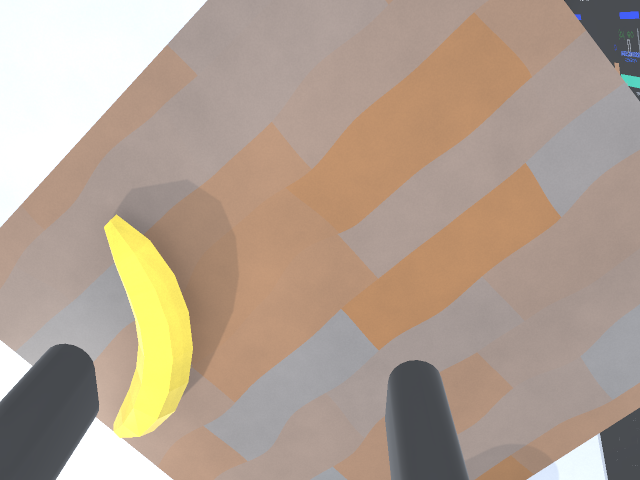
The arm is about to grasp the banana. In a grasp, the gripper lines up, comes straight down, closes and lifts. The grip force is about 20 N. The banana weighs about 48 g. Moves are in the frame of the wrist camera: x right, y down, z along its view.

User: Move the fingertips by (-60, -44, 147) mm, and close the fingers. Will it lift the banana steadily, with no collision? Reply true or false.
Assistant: false

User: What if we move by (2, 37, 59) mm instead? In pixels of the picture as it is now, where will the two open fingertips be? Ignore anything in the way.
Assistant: (175, 457) and (371, 467)

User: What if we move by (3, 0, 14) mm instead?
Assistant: (133, 371) and (392, 383)

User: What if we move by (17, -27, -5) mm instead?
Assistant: (169, 263) and (470, 276)

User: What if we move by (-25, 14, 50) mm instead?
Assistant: (77, 391) and (283, 401)
